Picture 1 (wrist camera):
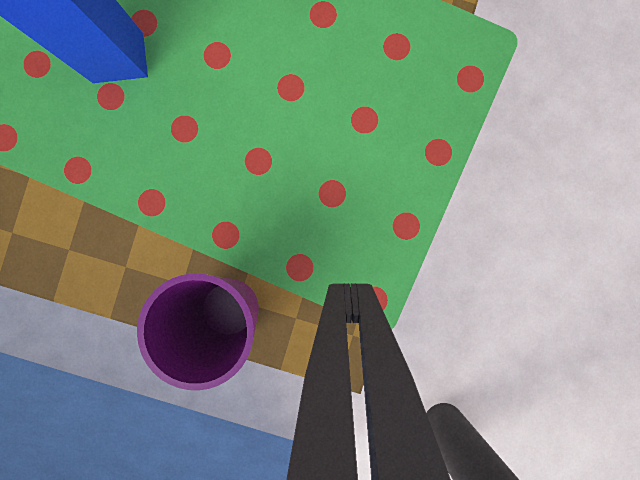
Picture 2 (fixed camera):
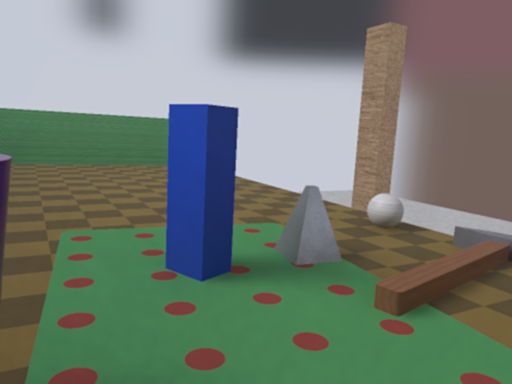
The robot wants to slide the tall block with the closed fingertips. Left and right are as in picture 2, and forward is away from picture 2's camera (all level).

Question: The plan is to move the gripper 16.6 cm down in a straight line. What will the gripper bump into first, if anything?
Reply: The cup
